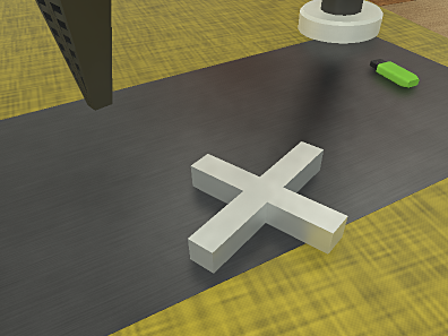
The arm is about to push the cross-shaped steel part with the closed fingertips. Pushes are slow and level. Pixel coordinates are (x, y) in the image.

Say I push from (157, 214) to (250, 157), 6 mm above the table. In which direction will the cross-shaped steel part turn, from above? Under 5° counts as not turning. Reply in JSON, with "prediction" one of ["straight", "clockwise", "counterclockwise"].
{"prediction": "clockwise"}
